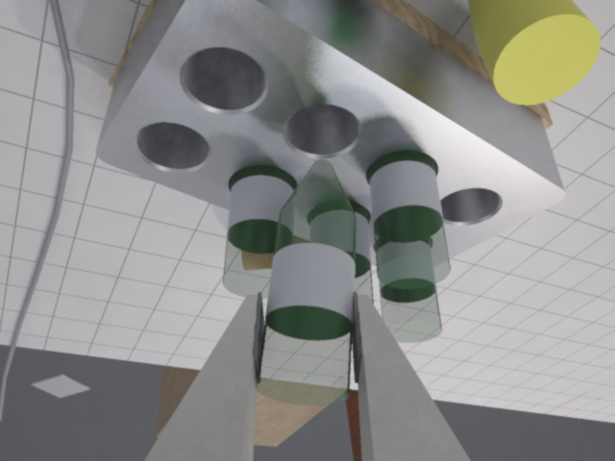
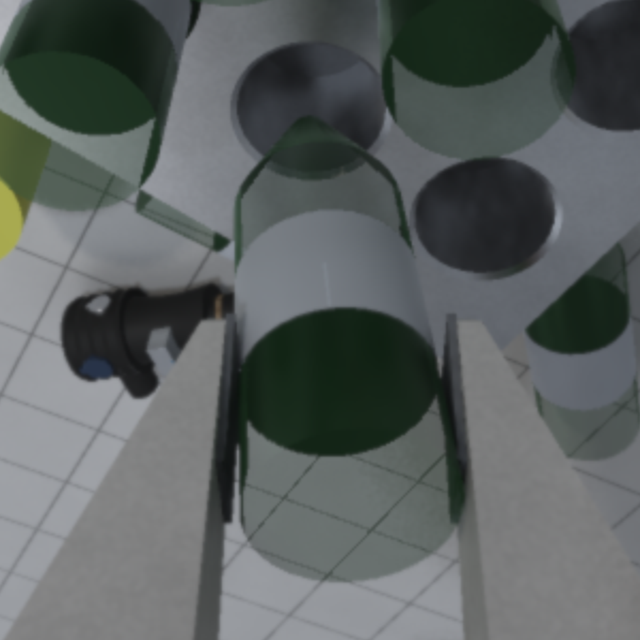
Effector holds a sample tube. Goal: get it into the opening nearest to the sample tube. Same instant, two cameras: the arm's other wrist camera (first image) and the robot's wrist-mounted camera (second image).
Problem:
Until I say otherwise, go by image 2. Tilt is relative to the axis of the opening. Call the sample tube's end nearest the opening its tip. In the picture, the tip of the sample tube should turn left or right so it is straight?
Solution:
right
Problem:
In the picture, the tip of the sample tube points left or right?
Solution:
left
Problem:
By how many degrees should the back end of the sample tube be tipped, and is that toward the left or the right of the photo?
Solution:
5°, toward the left.
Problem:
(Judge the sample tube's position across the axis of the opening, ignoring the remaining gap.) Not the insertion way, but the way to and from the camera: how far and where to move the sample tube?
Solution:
3 mm farther from the camera
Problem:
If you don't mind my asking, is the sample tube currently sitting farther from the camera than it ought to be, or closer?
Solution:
closer
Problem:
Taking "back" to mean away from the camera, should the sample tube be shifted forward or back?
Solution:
back
